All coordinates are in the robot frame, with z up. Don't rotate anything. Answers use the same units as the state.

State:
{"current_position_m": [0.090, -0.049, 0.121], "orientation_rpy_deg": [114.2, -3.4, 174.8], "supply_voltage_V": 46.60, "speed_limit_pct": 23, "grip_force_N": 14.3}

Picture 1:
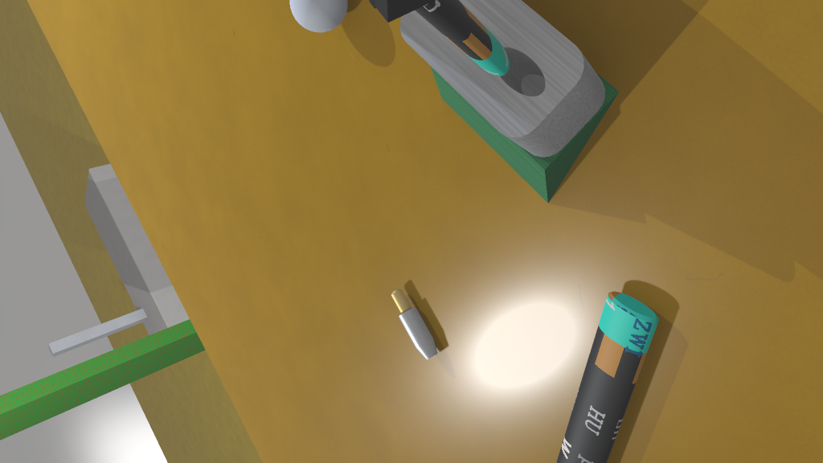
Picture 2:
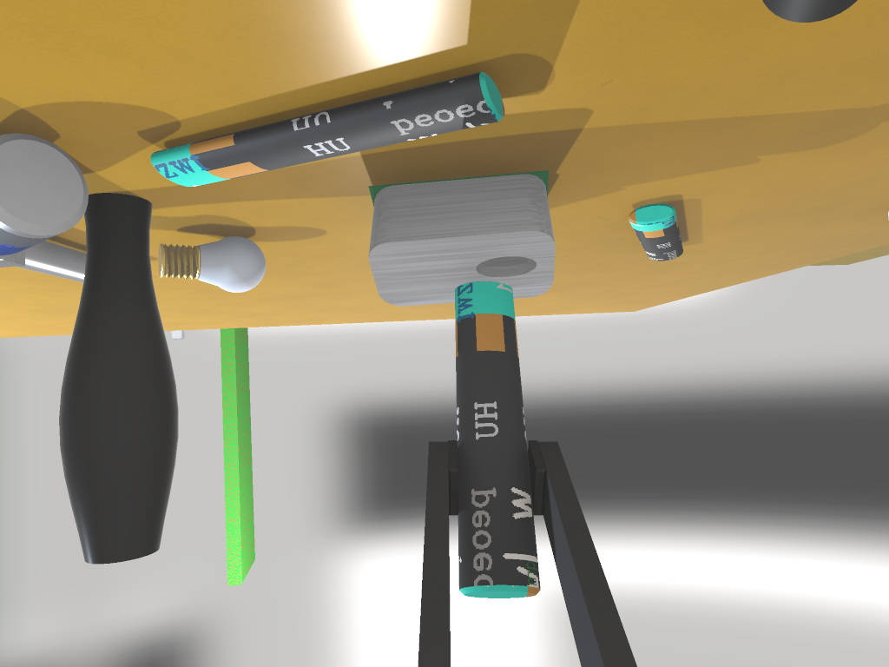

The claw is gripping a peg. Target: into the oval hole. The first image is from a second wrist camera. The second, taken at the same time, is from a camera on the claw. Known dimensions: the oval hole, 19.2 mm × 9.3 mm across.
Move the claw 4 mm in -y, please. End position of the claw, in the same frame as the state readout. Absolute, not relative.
[0.090, -0.053, 0.121]
